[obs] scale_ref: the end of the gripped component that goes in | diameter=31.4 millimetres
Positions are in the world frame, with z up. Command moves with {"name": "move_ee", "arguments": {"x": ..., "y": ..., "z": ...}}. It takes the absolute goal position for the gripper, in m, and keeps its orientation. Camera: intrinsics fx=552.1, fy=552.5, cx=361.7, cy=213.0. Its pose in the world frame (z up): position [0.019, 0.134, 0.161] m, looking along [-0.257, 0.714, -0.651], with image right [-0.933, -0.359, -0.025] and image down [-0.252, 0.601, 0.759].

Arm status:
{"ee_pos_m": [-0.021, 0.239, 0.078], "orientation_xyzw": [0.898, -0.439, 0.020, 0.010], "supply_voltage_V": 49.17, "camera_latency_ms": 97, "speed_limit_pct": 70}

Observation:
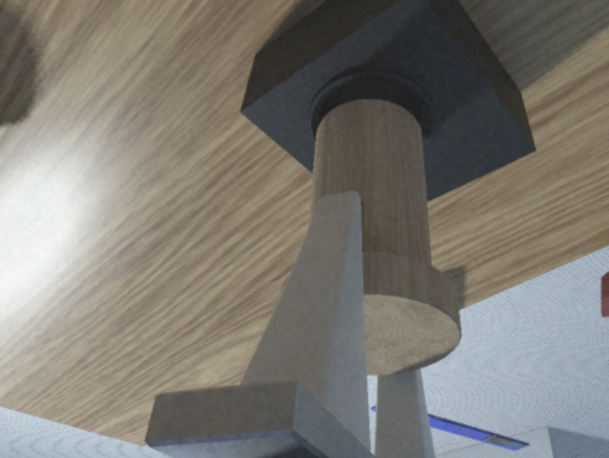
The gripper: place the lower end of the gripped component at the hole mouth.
{"name": "move_ee", "arguments": {"x": -0.021, "y": 0.238, "z": 0.075}}
